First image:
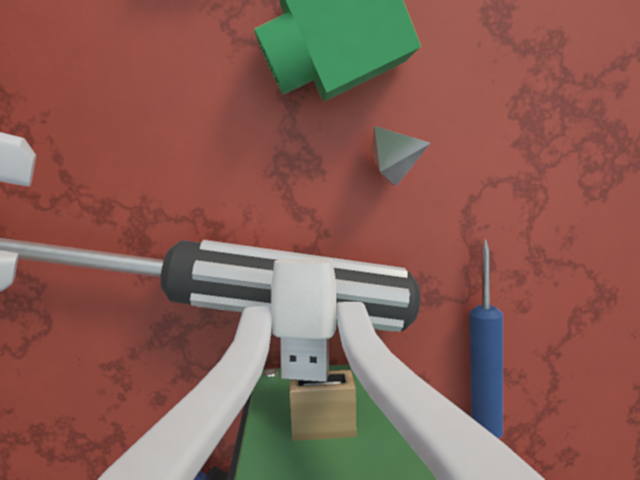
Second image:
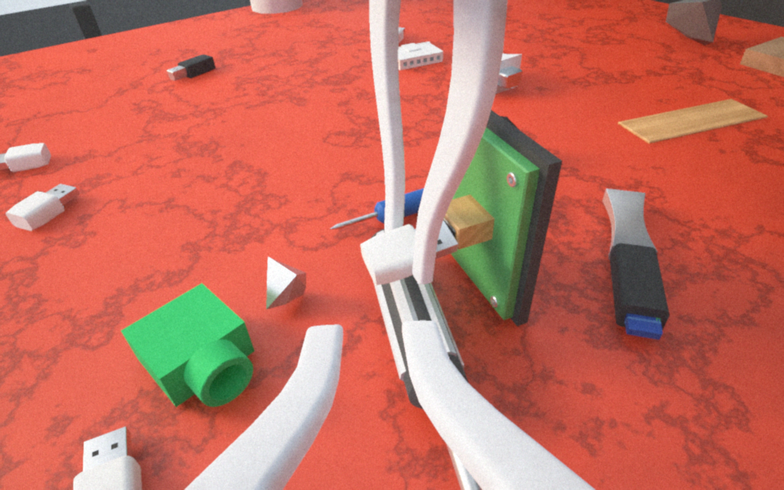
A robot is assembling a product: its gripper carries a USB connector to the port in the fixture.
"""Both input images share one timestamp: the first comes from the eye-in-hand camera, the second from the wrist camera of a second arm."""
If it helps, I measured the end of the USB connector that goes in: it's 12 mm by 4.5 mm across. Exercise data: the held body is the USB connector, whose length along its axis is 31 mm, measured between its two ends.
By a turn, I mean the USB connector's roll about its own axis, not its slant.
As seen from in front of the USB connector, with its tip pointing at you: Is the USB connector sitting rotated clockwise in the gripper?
No
